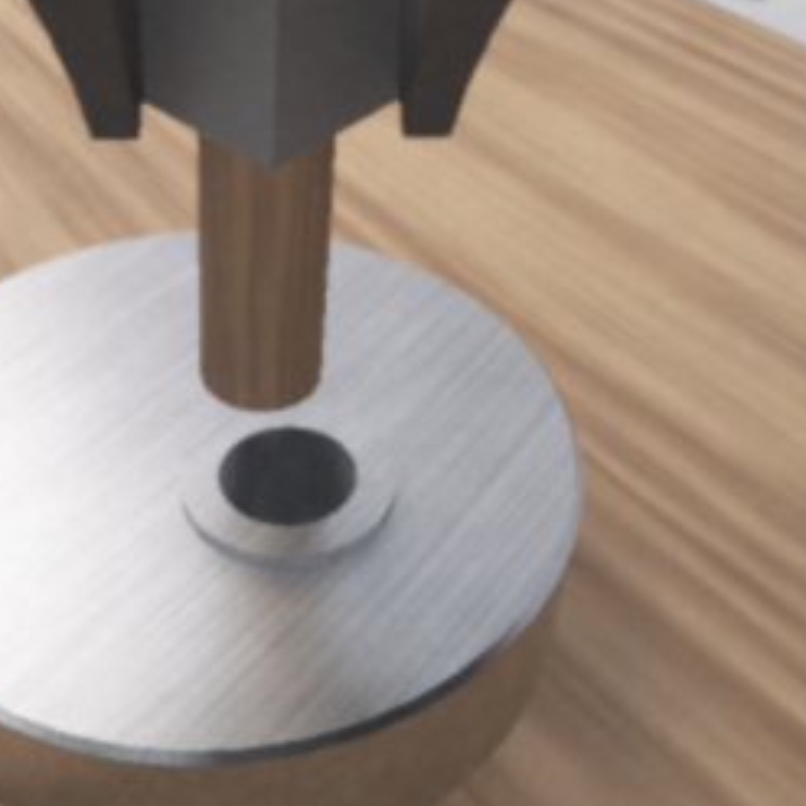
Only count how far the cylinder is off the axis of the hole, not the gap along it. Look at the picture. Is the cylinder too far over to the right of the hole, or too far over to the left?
left
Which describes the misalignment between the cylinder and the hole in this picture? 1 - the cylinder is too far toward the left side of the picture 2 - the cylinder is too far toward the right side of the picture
1
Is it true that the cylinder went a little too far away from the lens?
Yes
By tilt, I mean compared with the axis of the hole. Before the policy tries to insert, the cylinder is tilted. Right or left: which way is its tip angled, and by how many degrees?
Left, 3 degrees
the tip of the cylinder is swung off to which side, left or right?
left
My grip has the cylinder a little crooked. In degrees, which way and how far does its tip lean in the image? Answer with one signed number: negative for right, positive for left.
3°
